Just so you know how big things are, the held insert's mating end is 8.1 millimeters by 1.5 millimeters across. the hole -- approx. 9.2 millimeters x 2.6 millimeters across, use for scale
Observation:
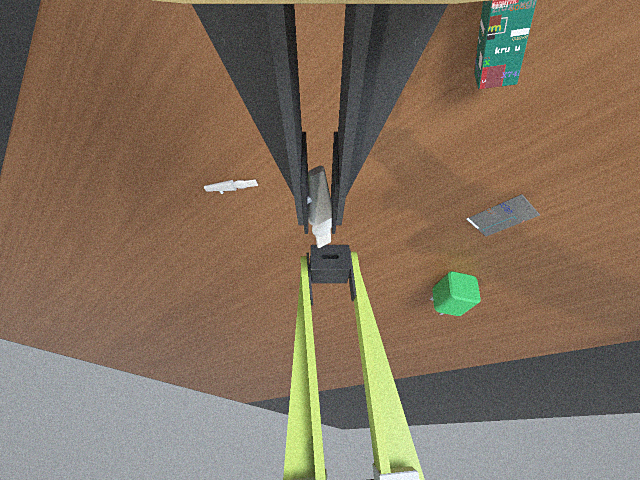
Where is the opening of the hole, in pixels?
(330, 256)

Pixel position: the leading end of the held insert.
(324, 244)

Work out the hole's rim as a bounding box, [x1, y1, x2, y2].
[321, 254, 338, 259]

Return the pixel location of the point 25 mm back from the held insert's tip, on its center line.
(321, 216)

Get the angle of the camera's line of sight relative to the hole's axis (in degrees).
23

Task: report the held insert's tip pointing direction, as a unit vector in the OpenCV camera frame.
[0.06, 0.51, 0.86]

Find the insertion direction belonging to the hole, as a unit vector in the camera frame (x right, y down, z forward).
[0.00, 0.43, 0.90]

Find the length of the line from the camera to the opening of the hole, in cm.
19.2 cm

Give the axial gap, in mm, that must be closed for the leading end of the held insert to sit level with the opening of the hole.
8.4 mm

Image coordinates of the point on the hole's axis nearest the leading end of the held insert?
(330, 250)

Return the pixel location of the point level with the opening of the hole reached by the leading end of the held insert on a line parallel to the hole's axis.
(324, 250)

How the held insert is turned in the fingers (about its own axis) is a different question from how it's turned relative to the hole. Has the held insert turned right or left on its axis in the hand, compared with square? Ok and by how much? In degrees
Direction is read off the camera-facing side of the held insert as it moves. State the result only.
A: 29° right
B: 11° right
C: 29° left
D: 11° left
A

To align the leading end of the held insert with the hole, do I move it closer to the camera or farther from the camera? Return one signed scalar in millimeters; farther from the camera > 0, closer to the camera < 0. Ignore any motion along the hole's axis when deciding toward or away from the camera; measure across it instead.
-3.3

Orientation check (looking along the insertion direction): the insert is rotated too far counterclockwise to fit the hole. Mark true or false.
True

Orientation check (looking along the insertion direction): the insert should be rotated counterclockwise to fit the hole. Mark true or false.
False

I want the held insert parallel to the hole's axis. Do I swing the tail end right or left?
Right

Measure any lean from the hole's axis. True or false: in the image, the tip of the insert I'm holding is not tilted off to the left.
True

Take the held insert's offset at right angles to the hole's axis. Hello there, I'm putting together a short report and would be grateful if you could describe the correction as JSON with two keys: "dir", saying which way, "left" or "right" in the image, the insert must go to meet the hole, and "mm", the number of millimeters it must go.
{"dir": "right", "mm": 3.3}

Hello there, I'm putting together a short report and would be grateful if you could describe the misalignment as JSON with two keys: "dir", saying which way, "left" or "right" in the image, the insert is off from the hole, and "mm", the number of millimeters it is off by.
{"dir": "left", "mm": 3.3}

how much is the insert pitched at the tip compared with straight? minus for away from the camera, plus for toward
+5°

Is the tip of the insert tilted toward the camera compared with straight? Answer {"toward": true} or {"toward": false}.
{"toward": true}

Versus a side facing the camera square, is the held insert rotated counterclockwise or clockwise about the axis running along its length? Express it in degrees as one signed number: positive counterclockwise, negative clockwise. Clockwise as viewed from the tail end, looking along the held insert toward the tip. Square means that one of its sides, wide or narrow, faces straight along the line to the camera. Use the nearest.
24
